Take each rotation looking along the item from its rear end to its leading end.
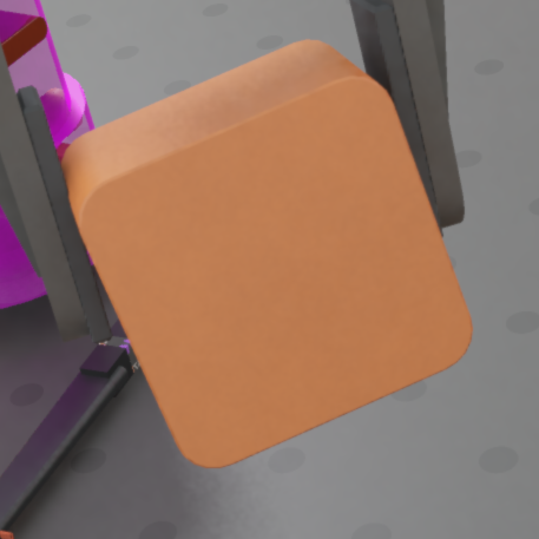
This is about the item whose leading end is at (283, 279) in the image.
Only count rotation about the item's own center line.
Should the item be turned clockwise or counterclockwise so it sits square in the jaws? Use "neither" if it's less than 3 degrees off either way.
Counterclockwise

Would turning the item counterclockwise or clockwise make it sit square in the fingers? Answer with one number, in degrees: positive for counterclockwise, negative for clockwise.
7
